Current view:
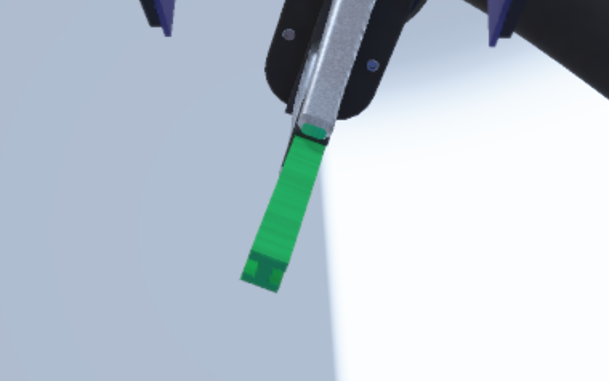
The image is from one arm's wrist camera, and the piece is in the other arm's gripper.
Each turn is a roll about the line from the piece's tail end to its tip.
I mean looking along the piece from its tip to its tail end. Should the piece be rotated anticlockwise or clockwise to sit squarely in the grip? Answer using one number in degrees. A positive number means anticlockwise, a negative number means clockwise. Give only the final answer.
0.0
